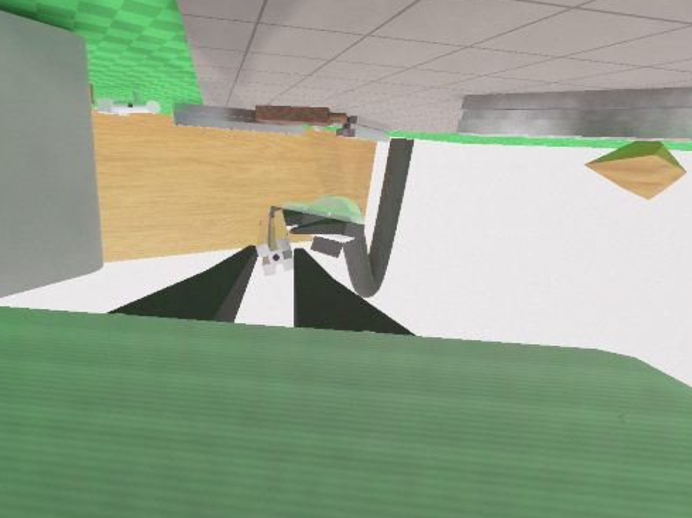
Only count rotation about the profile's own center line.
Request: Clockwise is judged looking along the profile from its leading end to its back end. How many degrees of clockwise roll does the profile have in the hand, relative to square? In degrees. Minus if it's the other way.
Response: 18.1
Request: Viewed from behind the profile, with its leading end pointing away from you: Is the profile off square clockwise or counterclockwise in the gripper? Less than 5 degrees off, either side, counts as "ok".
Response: counterclockwise
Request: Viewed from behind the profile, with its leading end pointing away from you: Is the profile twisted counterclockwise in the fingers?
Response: yes
